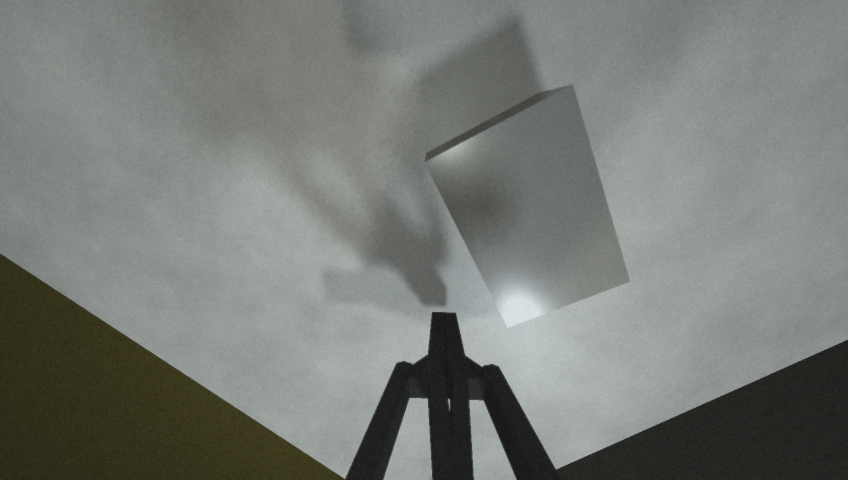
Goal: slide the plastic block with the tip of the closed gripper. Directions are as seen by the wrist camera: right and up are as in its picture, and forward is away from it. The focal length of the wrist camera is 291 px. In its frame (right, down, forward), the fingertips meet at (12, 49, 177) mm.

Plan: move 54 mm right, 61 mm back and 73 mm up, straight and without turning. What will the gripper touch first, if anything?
The plastic block

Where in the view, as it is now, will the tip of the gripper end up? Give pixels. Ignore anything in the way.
(587, 180)

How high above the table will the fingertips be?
39 mm
